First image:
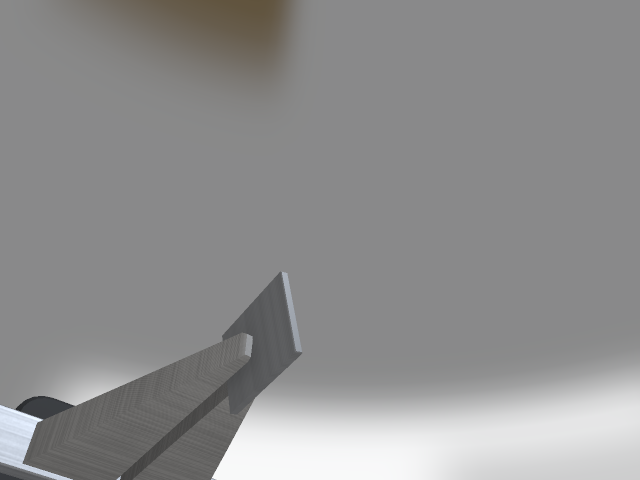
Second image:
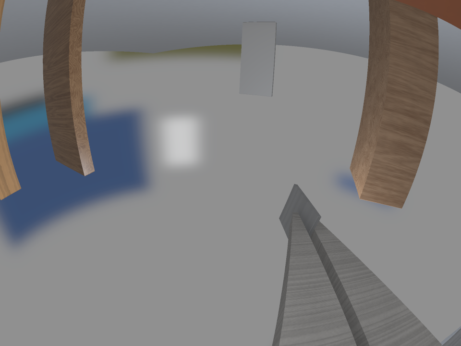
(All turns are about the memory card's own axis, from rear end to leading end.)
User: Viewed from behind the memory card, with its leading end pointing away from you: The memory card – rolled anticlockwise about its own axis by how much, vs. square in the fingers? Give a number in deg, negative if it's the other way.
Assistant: -12.9
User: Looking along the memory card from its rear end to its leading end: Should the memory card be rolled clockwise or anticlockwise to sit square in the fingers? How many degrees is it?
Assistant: Anticlockwise, 12.9 degrees
